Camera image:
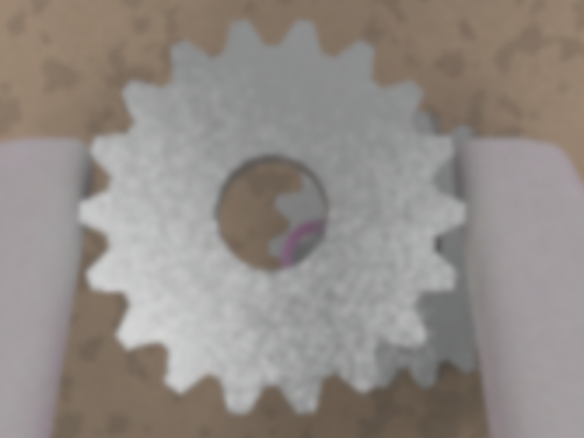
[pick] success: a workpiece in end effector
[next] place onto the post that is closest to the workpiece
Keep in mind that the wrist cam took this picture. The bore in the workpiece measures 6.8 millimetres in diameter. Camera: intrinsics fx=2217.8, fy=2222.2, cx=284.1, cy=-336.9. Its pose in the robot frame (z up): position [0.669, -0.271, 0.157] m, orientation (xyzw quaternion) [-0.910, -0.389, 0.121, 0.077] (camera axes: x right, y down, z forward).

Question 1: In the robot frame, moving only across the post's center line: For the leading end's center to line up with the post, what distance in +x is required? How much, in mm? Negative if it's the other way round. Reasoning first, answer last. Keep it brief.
Move right ≈ 2.6 mm, along [0.68, 0.74, 0.00]
Move down in the image ≈ 2.6 mm, along [0.74, -0.68, 0.00]
x: 2.6 × 0.68 + 2.6 × 0.74 = 3.7 mm
So: 3.7
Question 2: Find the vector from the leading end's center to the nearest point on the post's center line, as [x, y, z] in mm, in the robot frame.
[3.7, 0.1, 0.0]
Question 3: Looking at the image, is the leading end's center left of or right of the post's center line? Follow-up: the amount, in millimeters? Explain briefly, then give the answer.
Leading end at (273, 218), post at (317, 260)
Gap along the axis ≈ 2.0 mm
Pushed straight on, it lands at (278, 218)
Its miss has a component of 39.6 px left
Scale that way ≈ 15.42 px/mm
Offset = 39.6 / 15.42 = 2.6 mm
So: 2.6 mm left
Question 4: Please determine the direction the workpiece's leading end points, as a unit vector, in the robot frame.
[-0.08, -0.14, -0.99]
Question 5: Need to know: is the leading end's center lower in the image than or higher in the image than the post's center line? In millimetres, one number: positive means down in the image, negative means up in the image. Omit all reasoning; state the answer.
-2.6
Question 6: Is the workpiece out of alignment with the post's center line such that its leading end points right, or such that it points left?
Left
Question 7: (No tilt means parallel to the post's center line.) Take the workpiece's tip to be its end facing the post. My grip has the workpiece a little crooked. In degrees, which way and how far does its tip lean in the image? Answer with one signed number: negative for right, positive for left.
9°
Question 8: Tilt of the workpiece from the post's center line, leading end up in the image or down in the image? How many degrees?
2° down
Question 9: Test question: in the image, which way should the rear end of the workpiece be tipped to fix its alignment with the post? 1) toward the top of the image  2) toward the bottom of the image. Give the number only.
2
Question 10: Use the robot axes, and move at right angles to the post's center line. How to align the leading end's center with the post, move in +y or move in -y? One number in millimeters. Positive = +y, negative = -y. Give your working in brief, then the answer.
Move right ≈ 2.6 mm, along [0.68, 0.74, 0.00]
Move down in the image ≈ 2.6 mm, along [0.74, -0.68, 0.00]
y: 2.6 × 0.74 + 2.6 × -0.68 = 0.2 mm
So: 0.2
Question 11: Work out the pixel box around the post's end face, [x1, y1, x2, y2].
[291, 232, 344, 288]
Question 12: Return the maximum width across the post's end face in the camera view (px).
56
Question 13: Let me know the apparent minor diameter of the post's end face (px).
53
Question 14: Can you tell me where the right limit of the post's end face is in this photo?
(344, 260)
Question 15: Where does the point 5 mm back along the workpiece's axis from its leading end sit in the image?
(272, 215)
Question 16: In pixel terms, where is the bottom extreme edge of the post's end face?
(318, 288)
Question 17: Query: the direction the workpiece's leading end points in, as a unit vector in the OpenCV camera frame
[0.00, 0.28, 0.96]
